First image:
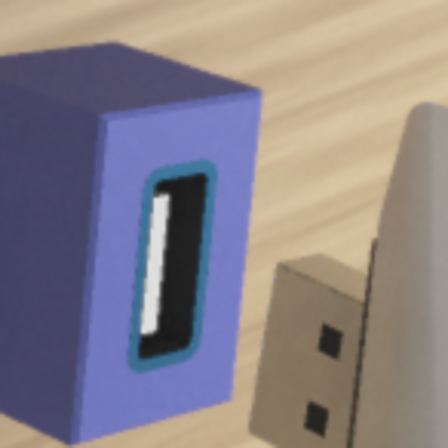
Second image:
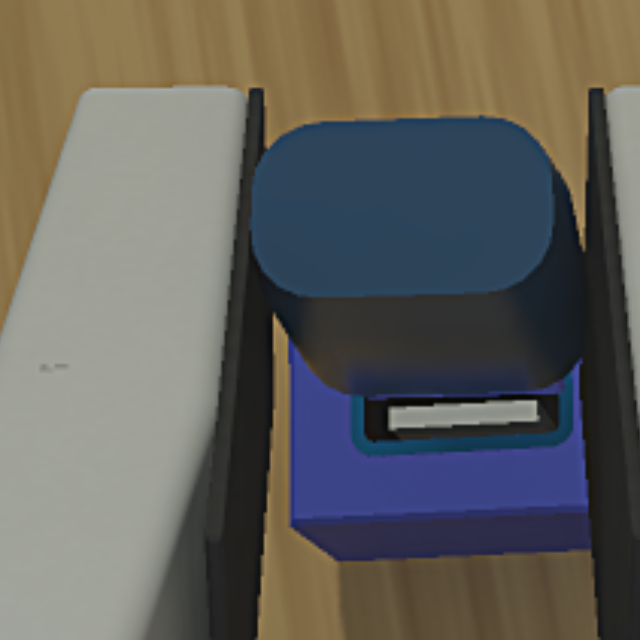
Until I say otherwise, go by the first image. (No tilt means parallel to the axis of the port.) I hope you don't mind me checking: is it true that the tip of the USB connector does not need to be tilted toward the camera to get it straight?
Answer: Yes
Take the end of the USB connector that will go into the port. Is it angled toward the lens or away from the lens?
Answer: Toward the lens
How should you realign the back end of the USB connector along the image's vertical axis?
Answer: Tilt it up
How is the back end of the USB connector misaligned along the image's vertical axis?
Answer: Tilted down
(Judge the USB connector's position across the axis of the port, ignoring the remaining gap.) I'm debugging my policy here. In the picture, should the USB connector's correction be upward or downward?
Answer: Upward
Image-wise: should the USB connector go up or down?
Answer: Up
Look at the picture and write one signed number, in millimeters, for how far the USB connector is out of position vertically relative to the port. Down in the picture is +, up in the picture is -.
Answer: +1.9 mm
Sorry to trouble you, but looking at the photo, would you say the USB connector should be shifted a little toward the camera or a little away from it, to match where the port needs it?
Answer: toward
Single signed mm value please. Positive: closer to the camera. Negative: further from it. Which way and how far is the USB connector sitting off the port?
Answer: -0.8
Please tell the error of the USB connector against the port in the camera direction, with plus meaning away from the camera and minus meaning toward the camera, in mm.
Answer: +0.8 mm
